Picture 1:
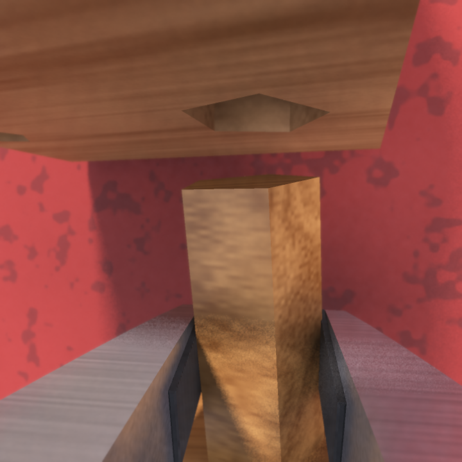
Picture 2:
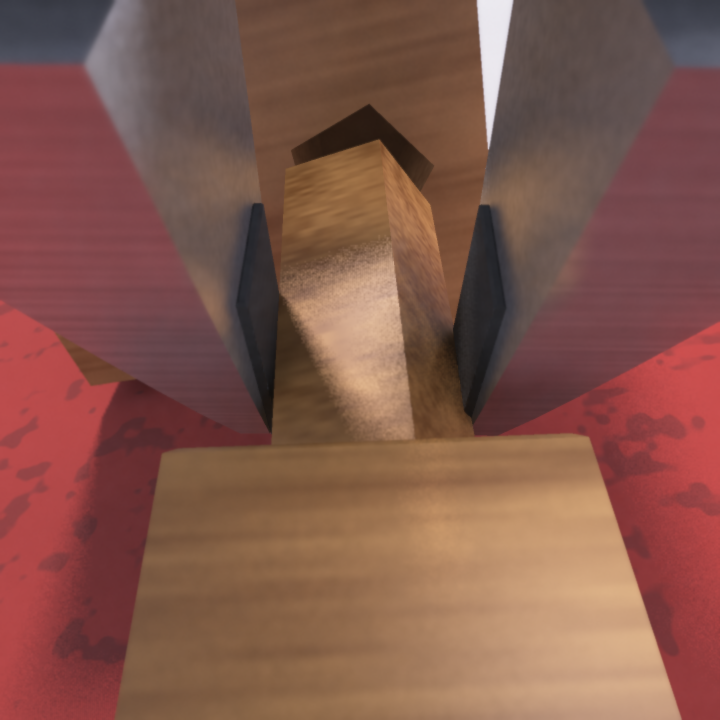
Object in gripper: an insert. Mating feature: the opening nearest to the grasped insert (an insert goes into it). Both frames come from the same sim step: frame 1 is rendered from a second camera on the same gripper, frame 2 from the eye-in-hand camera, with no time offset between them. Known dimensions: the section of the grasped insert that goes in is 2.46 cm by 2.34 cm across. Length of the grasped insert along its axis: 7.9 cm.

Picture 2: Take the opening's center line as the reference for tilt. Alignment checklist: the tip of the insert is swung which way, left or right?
left
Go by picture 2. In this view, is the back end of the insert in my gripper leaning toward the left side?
No
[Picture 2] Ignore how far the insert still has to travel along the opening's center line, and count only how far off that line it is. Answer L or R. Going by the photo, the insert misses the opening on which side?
L
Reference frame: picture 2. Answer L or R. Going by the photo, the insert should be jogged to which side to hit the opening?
R
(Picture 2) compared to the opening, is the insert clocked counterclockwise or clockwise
clockwise
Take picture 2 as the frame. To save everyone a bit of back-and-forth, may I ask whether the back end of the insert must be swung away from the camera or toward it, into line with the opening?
Toward
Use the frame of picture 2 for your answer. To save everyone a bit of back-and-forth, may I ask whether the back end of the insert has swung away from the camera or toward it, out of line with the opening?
Away
